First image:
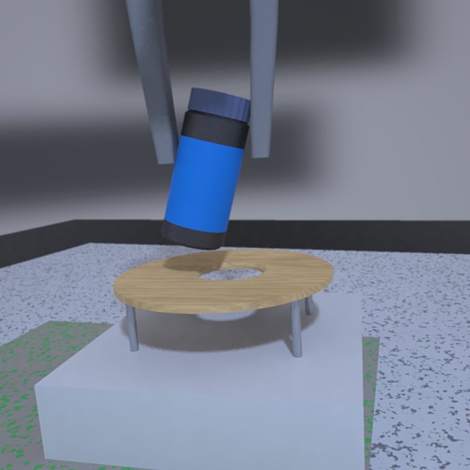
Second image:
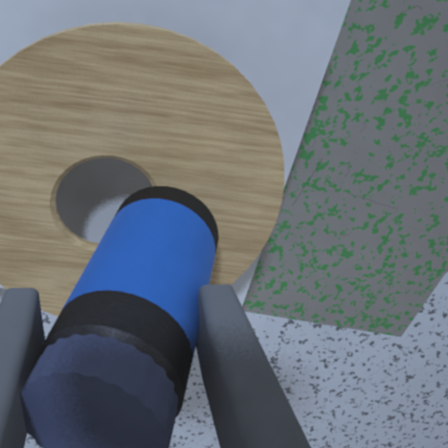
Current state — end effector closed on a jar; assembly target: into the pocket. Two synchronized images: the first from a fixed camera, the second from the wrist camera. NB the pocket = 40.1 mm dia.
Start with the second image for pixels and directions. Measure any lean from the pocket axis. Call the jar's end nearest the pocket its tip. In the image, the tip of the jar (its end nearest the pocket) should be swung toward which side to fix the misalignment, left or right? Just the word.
left
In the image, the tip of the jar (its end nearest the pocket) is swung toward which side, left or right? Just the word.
right
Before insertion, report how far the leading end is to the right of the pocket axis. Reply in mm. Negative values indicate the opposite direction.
22.3
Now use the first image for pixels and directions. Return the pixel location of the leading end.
(191, 241)
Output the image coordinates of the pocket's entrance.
(230, 270)
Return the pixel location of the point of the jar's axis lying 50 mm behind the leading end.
(208, 160)
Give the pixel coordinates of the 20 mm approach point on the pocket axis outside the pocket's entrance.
(228, 238)
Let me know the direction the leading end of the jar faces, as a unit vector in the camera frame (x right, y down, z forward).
[-0.22, 0.96, 0.19]
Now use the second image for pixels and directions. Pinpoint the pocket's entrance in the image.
(105, 206)
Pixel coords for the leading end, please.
(166, 230)
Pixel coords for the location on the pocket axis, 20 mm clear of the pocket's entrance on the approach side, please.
(105, 234)
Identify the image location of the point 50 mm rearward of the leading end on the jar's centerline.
(131, 320)
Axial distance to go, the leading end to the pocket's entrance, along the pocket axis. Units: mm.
19.1 mm
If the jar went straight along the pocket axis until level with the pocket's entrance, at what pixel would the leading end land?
(161, 204)
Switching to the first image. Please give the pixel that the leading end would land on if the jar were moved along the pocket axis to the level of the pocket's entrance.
(194, 272)
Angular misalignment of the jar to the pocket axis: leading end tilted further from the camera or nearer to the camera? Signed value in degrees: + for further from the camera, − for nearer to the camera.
2
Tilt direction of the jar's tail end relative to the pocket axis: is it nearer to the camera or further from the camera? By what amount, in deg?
nearer, 2 degrees
